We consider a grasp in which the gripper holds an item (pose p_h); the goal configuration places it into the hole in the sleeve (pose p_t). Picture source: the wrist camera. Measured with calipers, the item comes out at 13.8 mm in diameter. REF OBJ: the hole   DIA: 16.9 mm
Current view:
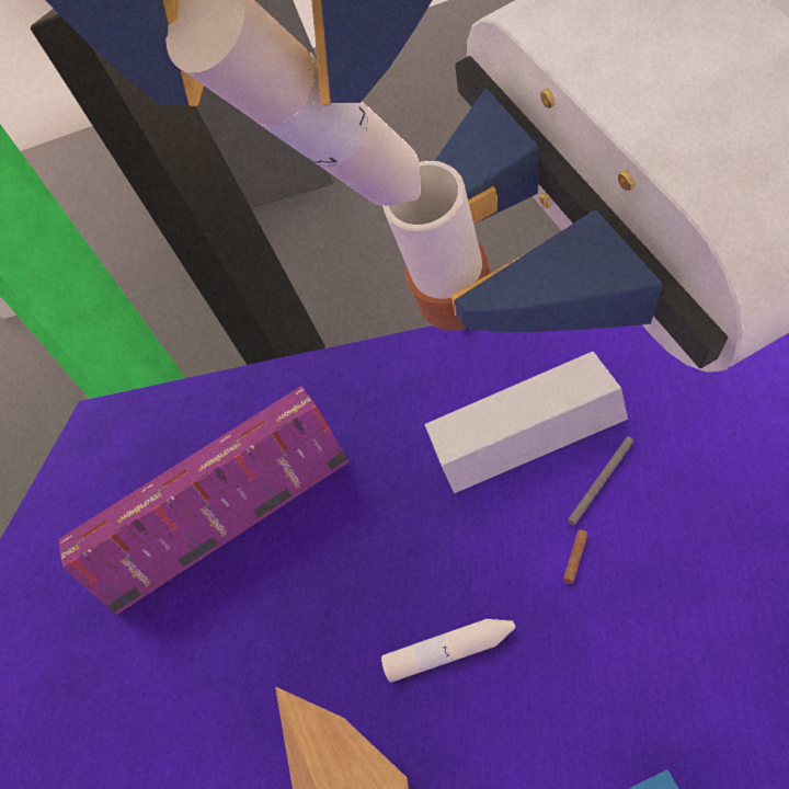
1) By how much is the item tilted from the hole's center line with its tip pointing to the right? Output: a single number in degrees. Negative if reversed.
16
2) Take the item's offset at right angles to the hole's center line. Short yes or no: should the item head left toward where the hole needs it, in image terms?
No
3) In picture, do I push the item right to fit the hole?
Yes
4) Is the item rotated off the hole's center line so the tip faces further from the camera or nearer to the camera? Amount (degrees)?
Further, 12 degrees
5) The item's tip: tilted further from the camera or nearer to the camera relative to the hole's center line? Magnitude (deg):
Further, 12 degrees
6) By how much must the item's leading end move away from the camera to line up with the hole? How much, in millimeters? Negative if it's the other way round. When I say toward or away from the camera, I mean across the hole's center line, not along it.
5
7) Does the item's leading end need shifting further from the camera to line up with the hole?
Yes
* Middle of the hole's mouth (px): [422, 194]
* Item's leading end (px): [413, 193]
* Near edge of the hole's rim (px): [431, 222]
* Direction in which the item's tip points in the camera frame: [0.44, 0.09, 0.90]
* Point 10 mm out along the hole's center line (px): [413, 166]
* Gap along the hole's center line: 8 mm
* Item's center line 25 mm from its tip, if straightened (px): [386, 113]
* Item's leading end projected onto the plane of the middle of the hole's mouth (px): [421, 214]
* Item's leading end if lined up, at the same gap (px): [415, 172]
